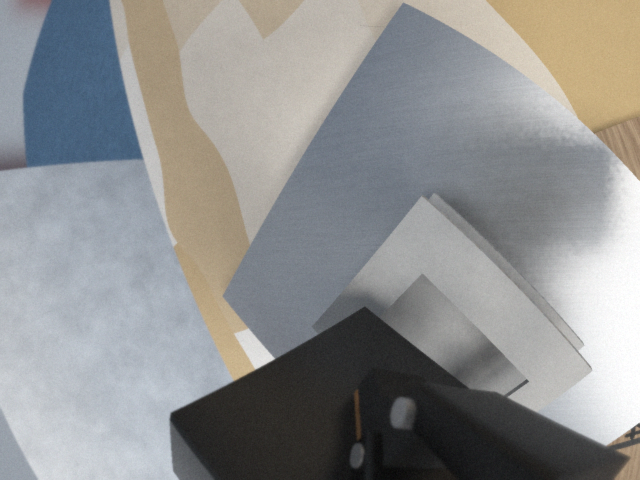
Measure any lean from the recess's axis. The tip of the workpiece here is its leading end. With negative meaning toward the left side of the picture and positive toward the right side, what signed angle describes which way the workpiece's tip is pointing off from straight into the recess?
+7°
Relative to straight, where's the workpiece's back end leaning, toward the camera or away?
It's leaning away from the camera.
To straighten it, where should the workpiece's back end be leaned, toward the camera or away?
It should be leaned toward the camera.
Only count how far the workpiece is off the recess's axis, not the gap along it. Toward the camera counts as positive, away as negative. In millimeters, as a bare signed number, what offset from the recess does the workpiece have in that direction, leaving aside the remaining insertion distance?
-6.7
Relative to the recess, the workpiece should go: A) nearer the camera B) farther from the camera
A
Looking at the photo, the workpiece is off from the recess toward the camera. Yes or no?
No
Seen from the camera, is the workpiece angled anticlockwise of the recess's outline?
Yes
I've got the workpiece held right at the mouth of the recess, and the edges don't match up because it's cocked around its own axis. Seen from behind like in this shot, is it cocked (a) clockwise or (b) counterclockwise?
b
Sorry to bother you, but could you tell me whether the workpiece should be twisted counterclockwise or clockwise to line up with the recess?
Clockwise
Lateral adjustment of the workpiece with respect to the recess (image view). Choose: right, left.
Right
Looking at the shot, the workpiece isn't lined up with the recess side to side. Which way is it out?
Left
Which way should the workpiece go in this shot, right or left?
It should go right.
